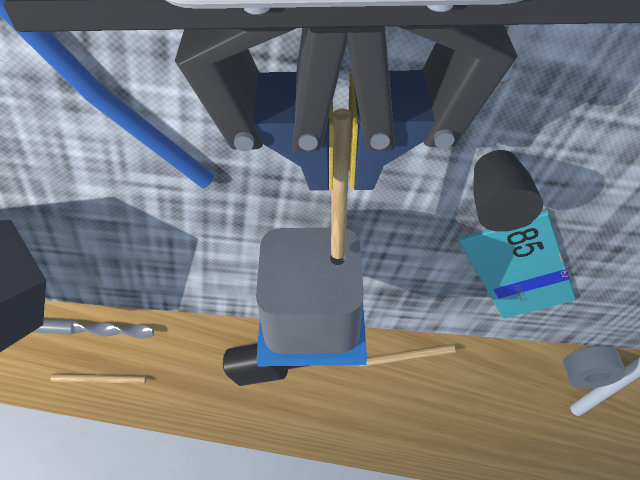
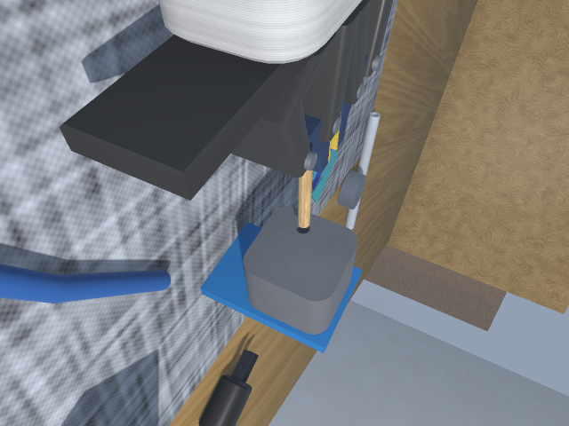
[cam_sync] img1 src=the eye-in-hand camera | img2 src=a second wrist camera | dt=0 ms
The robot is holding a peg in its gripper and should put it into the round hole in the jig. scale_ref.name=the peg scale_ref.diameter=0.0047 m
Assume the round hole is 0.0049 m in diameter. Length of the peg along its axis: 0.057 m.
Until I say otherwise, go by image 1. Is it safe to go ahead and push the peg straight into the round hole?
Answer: Yes. It's lined up and straight, so slide it straight in.
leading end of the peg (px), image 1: (338, 253)
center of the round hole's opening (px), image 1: (337, 258)
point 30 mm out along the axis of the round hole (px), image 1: (339, 198)
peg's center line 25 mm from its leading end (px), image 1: (339, 202)
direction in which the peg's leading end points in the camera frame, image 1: [0.01, 0.63, 0.78]
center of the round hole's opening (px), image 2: (303, 228)
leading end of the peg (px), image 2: (303, 223)
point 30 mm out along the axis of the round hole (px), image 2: (305, 174)
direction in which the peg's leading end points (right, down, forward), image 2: [0.01, 0.63, 0.78]
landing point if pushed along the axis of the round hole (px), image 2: (303, 228)
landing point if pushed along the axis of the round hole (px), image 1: (337, 258)
